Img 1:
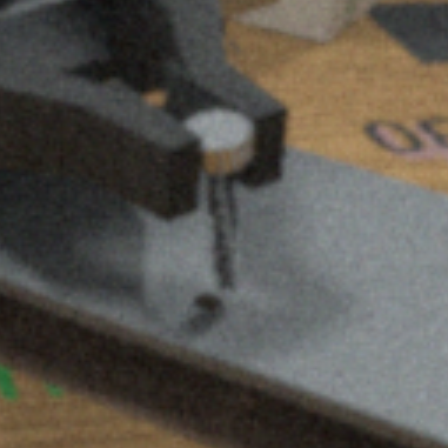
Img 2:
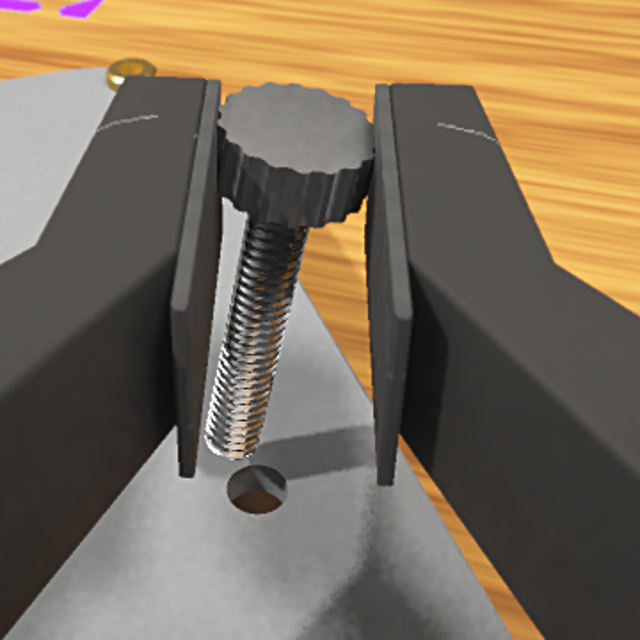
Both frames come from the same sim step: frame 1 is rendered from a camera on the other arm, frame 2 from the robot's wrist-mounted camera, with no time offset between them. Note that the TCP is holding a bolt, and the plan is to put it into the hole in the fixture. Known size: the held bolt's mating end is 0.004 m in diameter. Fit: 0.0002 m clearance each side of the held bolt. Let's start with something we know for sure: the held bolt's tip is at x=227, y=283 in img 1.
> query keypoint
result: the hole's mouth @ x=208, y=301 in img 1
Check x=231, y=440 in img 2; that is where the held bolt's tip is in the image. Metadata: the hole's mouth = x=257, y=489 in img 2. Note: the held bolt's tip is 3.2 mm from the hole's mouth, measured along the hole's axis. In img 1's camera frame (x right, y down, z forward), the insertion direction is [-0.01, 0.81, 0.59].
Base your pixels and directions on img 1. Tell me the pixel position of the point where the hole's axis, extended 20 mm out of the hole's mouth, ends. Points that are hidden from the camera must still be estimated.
x=217, y=182
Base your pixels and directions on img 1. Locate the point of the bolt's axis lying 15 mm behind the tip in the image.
x=221, y=200
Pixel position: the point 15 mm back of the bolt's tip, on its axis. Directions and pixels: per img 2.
x=265, y=280
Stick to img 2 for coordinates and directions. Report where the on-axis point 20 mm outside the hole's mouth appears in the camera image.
x=259, y=271
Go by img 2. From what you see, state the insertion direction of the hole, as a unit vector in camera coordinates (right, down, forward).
[0.00, 0.83, 0.56]
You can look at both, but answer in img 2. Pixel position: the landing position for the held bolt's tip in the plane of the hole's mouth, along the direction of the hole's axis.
x=231, y=470
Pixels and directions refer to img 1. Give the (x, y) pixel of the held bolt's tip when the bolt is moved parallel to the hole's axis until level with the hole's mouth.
x=225, y=302
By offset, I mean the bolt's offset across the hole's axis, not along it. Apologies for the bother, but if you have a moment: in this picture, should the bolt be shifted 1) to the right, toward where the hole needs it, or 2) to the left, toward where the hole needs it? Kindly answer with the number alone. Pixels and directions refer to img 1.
2
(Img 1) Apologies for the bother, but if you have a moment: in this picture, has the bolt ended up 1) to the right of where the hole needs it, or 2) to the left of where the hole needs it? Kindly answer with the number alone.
1
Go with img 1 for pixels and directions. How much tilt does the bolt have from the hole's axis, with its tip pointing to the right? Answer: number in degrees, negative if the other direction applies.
7
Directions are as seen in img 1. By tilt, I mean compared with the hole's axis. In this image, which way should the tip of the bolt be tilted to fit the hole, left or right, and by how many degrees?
Left, 7 degrees
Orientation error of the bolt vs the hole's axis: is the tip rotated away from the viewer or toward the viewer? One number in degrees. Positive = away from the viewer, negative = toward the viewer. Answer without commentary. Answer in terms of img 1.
6
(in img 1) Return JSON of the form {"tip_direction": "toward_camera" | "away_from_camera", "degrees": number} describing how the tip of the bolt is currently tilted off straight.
{"tip_direction": "away_from_camera", "degrees": 6}
